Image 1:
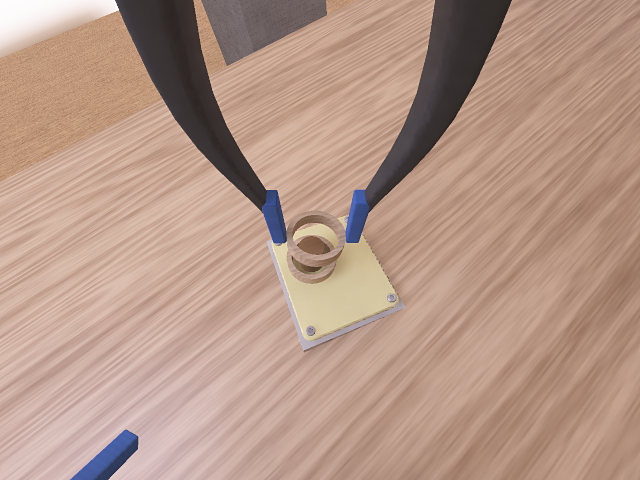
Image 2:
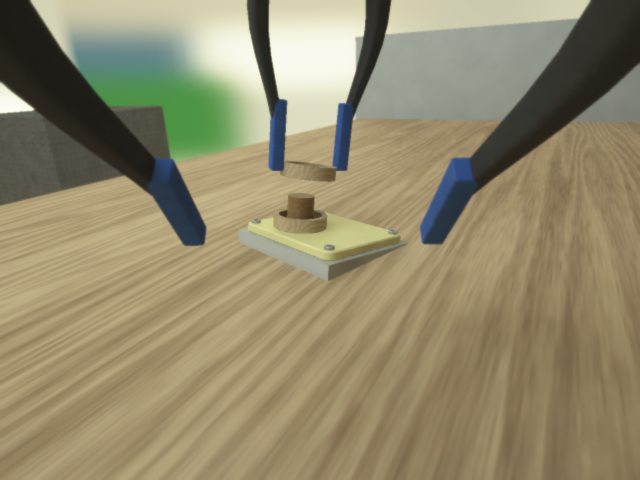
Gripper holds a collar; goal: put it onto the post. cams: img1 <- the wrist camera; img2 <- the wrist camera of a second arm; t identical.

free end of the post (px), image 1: [311, 247]
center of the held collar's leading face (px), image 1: [315, 241]
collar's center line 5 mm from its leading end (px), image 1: [316, 237]
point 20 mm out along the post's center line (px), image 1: [310, 230]
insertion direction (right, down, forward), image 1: [-0.01, 0.52, 0.85]
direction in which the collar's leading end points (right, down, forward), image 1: [-0.09, 0.54, 0.84]
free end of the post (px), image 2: [301, 195]
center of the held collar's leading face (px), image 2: [307, 177]
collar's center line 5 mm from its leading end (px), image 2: [308, 169]
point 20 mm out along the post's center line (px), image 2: [302, 164]
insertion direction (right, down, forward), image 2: [-0.05, 0.96, 0.28]
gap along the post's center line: 12 mm
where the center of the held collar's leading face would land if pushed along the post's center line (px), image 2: [306, 196]
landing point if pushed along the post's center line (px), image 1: [315, 250]
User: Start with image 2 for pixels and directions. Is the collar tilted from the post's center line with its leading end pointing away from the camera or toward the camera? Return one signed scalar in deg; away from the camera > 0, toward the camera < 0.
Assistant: -3
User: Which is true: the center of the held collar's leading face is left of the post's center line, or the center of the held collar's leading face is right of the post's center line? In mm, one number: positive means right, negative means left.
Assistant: 4
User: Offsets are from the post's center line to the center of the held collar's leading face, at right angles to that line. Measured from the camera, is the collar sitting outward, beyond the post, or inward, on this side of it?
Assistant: Inward
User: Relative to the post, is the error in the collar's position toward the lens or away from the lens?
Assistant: Toward the lens
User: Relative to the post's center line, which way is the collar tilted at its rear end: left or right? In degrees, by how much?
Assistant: 4° right
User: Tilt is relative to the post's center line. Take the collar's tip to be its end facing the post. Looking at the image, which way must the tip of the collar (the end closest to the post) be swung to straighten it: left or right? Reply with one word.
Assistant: right
